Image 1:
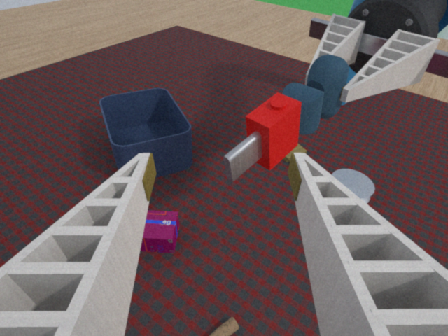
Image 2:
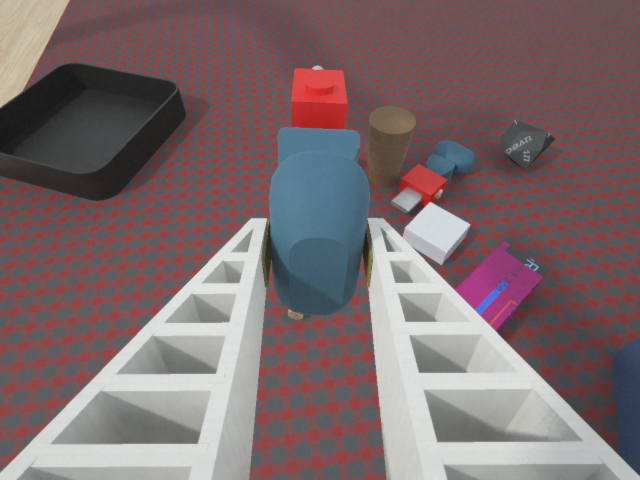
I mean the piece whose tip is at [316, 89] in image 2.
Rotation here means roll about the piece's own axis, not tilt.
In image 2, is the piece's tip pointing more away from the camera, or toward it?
Away
